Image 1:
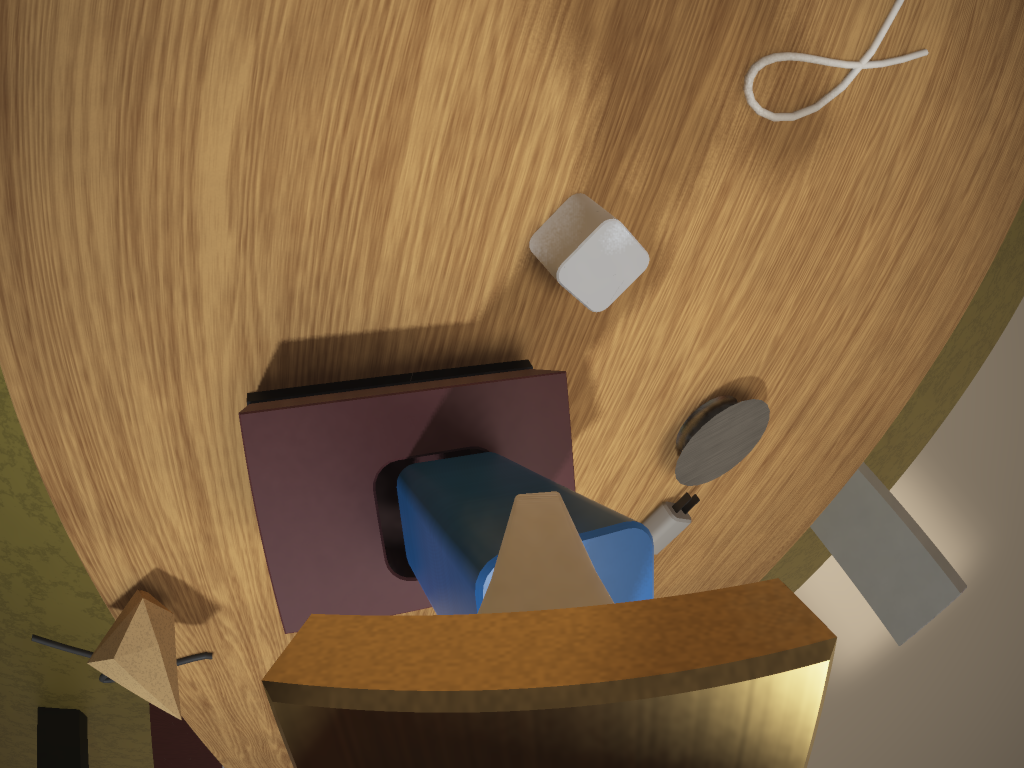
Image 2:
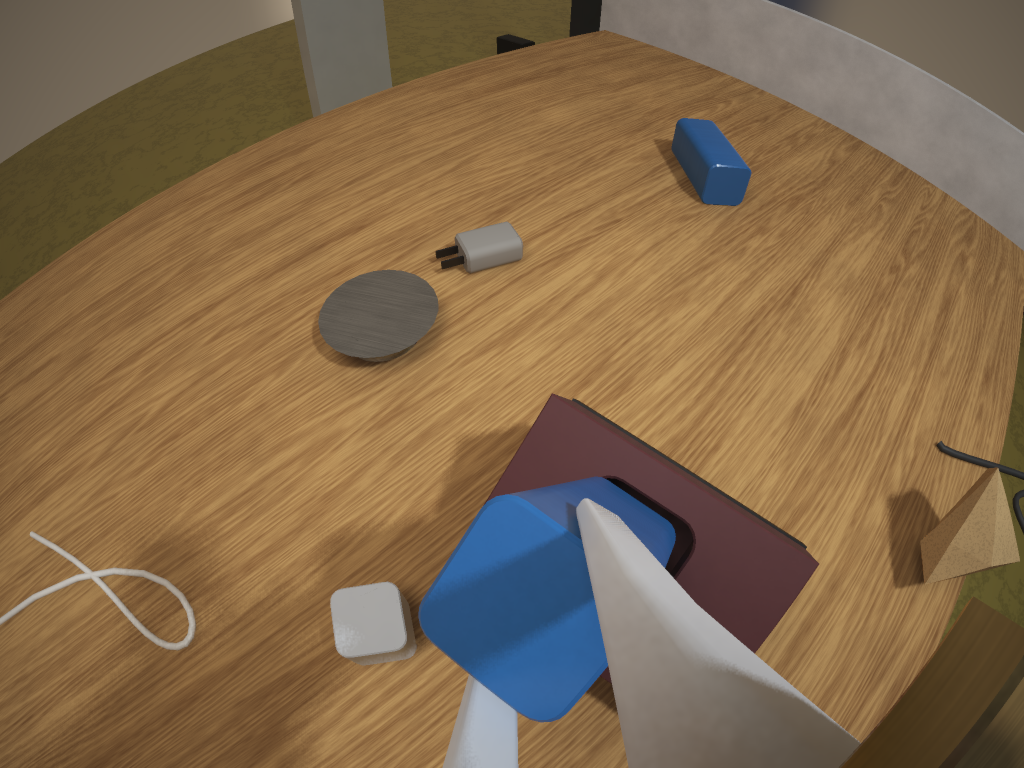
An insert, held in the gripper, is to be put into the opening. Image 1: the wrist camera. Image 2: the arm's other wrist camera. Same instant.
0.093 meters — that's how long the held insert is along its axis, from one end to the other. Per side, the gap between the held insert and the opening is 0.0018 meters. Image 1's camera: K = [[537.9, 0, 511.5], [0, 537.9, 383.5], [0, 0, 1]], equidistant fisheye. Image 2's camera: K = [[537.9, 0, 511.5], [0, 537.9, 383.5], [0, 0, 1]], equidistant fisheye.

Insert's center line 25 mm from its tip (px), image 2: (591, 558)
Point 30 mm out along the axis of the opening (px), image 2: (602, 568)
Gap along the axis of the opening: 1.1 mm
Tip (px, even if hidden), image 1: (456, 512)
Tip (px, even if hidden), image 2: (606, 545)
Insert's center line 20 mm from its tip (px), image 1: (473, 528)
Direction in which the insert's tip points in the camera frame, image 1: [-0.37, -0.05, 0.93]
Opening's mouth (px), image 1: (442, 515)
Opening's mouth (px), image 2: (618, 551)
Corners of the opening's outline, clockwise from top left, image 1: (372, 464), (494, 445), (506, 558), (391, 583)
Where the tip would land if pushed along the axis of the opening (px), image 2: (606, 544)
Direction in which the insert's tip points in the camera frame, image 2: [0.35, 0.12, 0.93]
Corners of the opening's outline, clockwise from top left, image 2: (601, 468), (703, 534), (633, 631), (538, 565)
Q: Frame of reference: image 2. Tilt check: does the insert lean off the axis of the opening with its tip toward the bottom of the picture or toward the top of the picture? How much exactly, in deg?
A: 0°
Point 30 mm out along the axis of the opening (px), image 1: (466, 541)
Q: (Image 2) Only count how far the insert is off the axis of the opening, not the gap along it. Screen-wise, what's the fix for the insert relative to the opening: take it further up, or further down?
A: Take it further down on the screen.
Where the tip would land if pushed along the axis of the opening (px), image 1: (456, 511)
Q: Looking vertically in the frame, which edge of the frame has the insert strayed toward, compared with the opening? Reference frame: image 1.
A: The top edge
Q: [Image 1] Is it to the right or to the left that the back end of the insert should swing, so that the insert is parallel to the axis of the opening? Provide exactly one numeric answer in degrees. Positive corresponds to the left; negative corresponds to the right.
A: 0
